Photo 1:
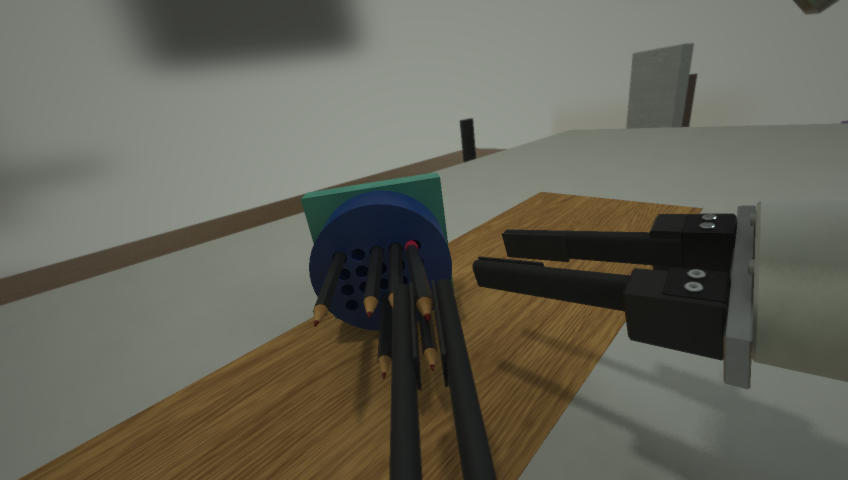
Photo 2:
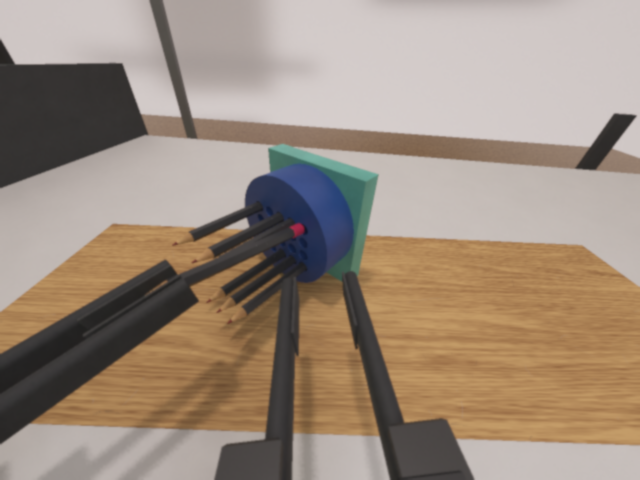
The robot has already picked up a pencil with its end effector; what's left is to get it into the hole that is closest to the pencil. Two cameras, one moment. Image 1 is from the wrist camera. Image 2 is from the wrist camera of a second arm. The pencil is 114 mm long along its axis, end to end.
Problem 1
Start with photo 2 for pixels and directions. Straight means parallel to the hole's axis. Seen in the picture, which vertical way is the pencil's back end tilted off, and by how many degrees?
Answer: Up, 5°
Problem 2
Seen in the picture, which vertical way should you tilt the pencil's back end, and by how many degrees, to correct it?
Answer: Down, 5°
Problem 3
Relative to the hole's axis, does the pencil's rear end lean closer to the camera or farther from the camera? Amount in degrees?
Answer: 8 degrees closer
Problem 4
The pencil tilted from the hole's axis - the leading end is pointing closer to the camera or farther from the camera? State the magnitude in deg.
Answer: 8 degrees farther
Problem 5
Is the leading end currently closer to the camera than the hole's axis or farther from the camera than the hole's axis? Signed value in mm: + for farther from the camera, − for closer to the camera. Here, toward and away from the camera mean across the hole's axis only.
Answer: 1
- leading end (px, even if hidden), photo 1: [411, 246]
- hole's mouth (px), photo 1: [414, 246]
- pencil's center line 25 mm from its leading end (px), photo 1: [413, 255]
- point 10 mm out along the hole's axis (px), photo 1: [414, 252]
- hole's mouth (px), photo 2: [303, 229]
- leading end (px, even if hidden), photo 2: [300, 228]
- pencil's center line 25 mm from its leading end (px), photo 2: [278, 238]
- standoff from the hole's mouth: 1 mm
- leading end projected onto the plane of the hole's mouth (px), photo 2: [301, 228]
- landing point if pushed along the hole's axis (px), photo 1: [411, 245]
